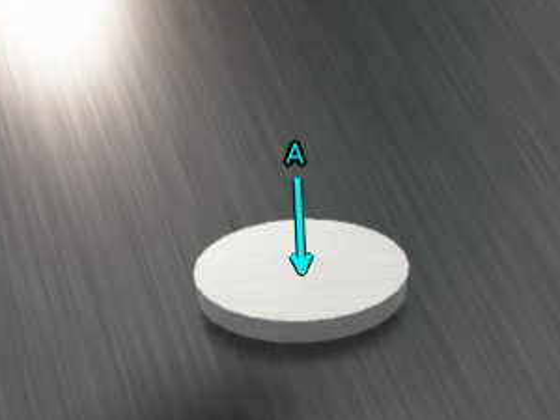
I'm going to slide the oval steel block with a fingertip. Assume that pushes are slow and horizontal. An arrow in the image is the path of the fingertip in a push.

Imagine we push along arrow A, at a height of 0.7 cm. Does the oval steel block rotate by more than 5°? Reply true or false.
false
